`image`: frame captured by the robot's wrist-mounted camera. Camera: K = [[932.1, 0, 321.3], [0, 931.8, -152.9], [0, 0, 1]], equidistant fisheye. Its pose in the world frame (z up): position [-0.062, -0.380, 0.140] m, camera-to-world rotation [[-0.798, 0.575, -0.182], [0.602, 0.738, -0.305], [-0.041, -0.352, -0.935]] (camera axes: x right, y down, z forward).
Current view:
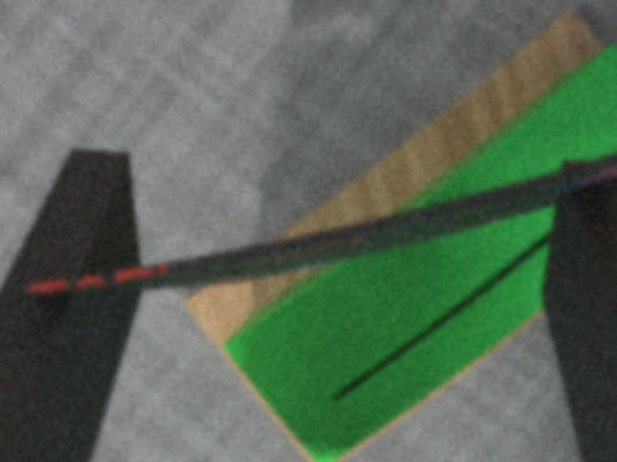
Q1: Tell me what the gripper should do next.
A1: Tilt the held plastic card's rear end 4° right and 5° down in the image, pivoting on its tip. Twist it 24° counterclockwise, as seen from its rear end. Shift the held plastic card 11.6 mm right and 16.2 mm down in the image. Then push it straight in.
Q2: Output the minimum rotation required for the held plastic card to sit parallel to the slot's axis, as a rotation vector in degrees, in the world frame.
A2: [-6, 0, 0]
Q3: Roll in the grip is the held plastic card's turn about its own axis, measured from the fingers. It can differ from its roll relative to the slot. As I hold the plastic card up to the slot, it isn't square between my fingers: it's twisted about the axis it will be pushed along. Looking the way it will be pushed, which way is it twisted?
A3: Counterclockwise
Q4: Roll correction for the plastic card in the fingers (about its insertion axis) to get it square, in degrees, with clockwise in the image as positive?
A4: 14°
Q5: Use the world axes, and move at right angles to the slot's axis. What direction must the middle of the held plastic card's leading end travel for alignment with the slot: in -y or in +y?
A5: +y
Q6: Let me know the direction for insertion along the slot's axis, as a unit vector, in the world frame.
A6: [0.00, 0.00, -1.00]
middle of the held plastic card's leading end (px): [391, 247]
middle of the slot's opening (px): [447, 317]
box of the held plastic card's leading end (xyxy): [240, 204, 542, 282]
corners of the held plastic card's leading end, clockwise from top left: [240, 277], [541, 204], [542, 209], [241, 282]
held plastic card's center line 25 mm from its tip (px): [384, 244]
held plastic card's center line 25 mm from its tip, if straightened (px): [397, 259]
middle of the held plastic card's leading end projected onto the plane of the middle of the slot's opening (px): [386, 237]
